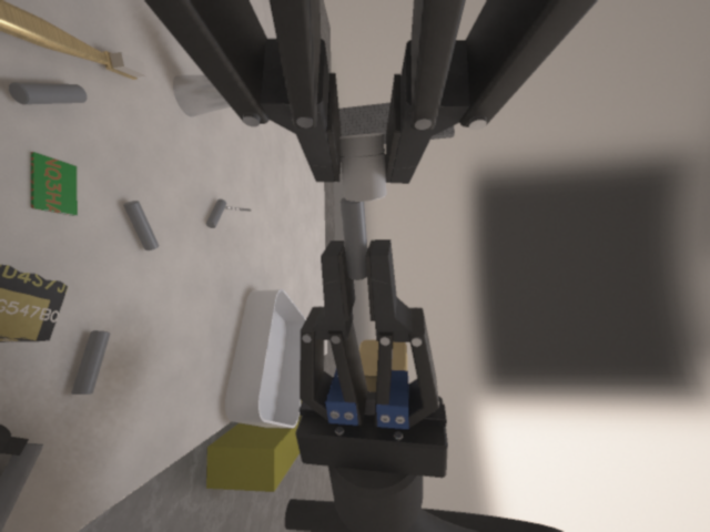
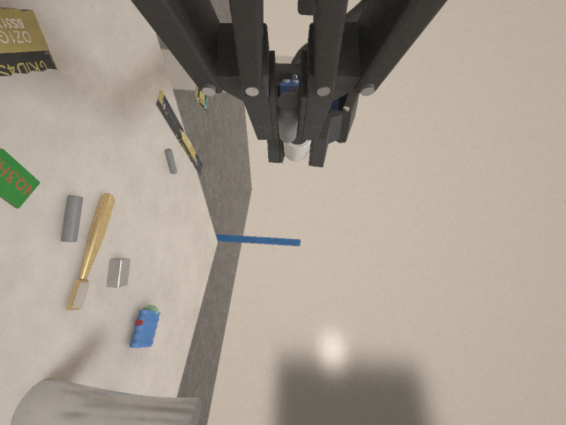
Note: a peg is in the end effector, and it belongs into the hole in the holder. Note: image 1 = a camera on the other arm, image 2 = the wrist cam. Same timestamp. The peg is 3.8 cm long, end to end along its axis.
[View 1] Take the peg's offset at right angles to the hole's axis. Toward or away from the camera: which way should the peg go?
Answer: Toward the camera
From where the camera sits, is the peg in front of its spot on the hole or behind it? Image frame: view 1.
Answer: behind
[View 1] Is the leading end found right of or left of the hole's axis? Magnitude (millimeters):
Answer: 6 mm left
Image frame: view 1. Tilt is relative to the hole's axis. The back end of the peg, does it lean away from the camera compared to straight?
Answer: Yes
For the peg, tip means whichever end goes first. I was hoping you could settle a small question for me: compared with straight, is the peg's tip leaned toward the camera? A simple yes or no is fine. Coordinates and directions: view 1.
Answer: Yes
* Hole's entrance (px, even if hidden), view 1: (365, 196)
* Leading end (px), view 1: (351, 198)
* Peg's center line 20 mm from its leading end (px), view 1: (355, 241)
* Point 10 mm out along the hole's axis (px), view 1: (367, 219)
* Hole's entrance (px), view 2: (297, 134)
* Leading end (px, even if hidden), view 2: (287, 135)
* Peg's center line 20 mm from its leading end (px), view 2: (287, 120)
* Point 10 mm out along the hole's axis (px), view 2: (298, 127)
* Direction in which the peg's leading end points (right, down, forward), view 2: [0.02, 0.10, 0.99]
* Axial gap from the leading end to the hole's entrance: 1 mm
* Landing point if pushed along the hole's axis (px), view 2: (287, 135)
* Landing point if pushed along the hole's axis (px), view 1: (351, 196)
